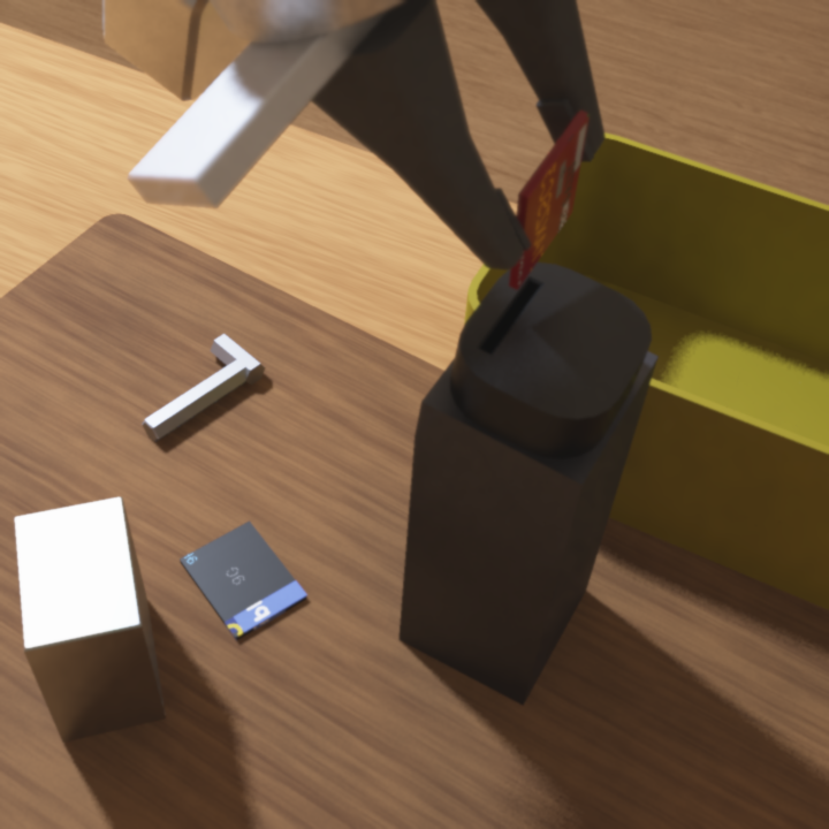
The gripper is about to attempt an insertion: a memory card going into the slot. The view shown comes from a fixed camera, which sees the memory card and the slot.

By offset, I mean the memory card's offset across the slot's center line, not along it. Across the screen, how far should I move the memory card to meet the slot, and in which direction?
2 mm to the left
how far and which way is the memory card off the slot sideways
2 mm right
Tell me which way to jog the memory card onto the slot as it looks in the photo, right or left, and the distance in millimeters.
Left, 2 millimeters
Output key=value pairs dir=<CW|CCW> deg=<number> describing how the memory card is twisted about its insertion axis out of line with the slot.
dir=CW deg=2
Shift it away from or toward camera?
Toward
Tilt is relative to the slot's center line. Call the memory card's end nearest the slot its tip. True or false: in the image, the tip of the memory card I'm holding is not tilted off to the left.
True
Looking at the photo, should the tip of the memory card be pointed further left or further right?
It should be pointed further left.
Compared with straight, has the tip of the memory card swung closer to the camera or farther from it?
farther
